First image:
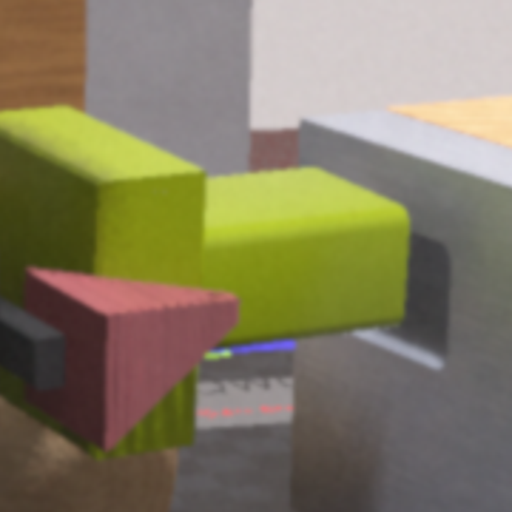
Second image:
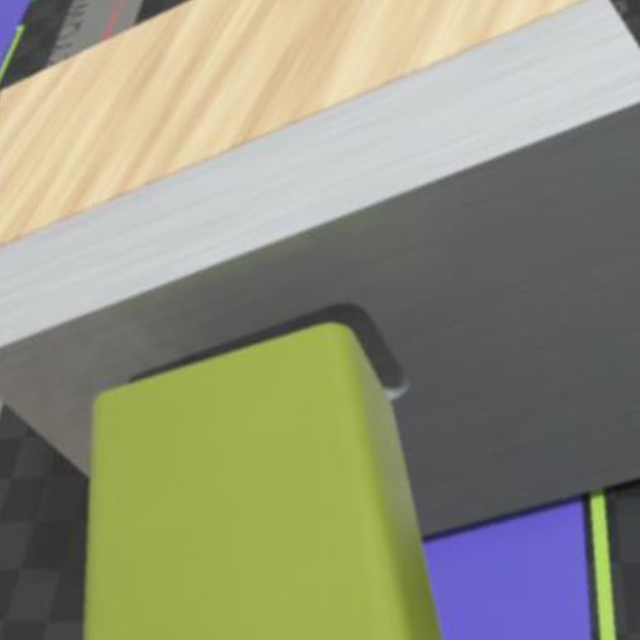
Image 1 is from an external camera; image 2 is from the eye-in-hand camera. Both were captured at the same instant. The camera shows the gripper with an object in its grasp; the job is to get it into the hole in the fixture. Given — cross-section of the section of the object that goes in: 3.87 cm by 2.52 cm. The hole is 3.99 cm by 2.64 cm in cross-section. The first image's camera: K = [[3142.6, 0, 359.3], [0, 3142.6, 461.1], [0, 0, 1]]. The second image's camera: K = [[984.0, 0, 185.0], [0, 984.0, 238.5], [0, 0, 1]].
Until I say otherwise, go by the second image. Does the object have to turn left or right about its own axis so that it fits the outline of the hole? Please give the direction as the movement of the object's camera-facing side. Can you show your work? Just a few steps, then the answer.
Across its leading end, its midline runs from (124, 443) to (373, 370)
Matched to the hole, that would run from (127, 446) to (371, 366)
So it's rolled about 3° right
Answer: left

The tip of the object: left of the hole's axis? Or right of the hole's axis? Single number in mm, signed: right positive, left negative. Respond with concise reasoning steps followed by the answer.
Leading end at (244, 408), hole at (268, 386)
Gap along the axis ≈ 10.2 mm
Pushed straight in, it lands at (239, 352)
Its miss has a component of 25.1 px left
Scale that way ≈ 6.49 px/mm
Offset = 25.1 / 6.49 = 3.9 mm
Answer: -3.9

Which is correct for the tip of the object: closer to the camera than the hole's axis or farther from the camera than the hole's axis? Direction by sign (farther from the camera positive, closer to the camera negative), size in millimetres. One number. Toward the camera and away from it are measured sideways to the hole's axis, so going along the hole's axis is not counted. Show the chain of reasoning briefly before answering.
The second image: leading end at (244, 408), hole at (268, 386)
The first image: leading end at (353, 245), hole at (394, 288)
Let g be the gap along the axis, d the offset away from the second image's camera, and s the offset to the right in the second image
s ≈ -3.9 mm
In the second image it looks 2.7 mm out along the axis: 0.8 g + 0.59 d + 0.01 s = 2.7
In the first image it looks -9.7 mm across the axis (down is positive): 0.79 d + 0.61 s = -9.7
Solving: g = 10.3 mm, d = -9.3 mm
Answer: -9.3

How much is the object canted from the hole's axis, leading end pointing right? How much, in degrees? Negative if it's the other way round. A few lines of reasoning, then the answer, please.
Leading end at (244, 408)
30 mm back along its center line: (262, 610)
If it were straight, that would be at (262, 610)
The difference has a component of 0.0 px right
At about 8.19 px/mm, that's 0.0 / 8.19 = 0.0 mm
Its back end leans asin(0.0 / 30) = 0° that way
Answer: 0
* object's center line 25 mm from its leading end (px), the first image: (249, 258)
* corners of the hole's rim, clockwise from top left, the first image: (343, 207), (451, 246), (446, 373), (340, 328)
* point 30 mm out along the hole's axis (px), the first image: (270, 304)
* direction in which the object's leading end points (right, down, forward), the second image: [-0.03, -0.70, 0.71]
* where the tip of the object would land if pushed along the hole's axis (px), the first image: (395, 241)
